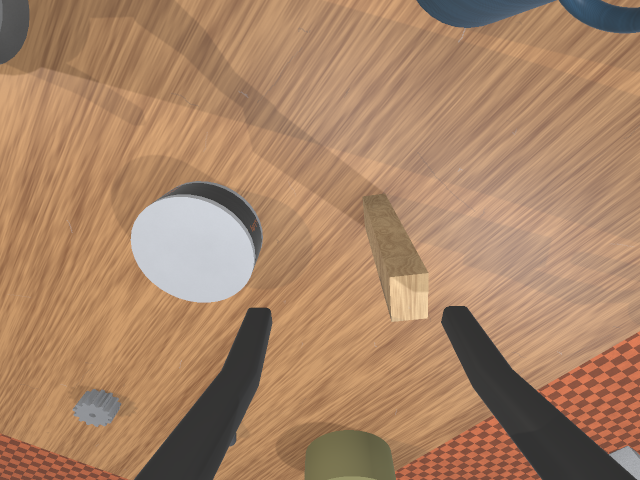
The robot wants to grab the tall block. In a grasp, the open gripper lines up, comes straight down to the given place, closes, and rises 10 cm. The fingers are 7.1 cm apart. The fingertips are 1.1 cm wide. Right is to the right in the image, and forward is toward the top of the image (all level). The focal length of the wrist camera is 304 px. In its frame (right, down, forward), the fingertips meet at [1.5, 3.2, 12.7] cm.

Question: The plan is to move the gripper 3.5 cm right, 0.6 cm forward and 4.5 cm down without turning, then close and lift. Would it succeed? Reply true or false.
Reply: true
